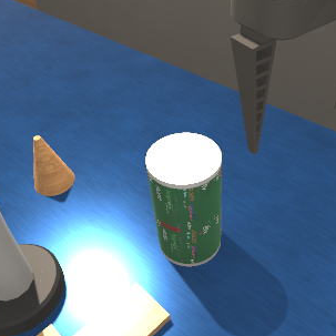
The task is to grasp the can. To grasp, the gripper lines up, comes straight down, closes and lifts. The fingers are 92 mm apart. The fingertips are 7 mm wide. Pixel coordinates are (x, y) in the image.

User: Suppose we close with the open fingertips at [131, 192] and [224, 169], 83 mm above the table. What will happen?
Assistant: It's held firmly, and lifts cleanly.
